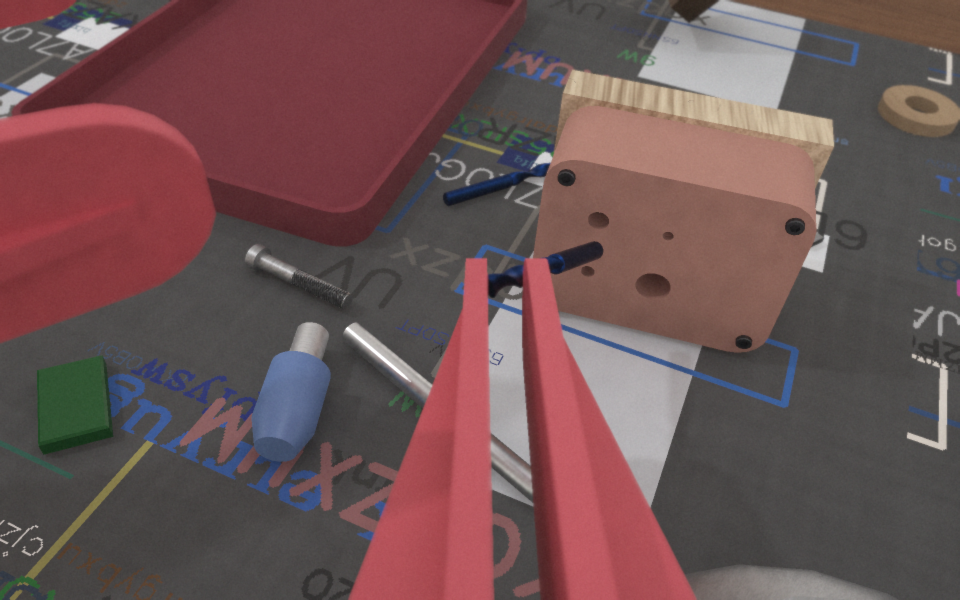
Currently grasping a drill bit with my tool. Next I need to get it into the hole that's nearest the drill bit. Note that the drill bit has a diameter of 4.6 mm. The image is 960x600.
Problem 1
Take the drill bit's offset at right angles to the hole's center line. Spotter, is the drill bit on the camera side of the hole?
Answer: No

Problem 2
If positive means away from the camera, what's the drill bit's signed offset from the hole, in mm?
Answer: +1.9 mm

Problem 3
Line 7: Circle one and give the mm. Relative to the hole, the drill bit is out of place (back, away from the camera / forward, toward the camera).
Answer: Back, away from the camera, 1.9 mm

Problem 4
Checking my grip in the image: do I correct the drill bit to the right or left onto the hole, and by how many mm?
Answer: Left, 1.1 mm

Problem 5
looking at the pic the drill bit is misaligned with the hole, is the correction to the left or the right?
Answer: to the left

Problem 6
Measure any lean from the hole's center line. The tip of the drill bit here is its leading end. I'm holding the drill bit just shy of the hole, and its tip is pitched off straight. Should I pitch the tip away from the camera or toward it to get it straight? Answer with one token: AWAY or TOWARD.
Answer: TOWARD

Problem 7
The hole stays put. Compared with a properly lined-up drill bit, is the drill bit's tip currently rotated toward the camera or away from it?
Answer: The tip is rotated 28° away from the camera.

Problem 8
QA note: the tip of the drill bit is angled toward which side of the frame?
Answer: Right
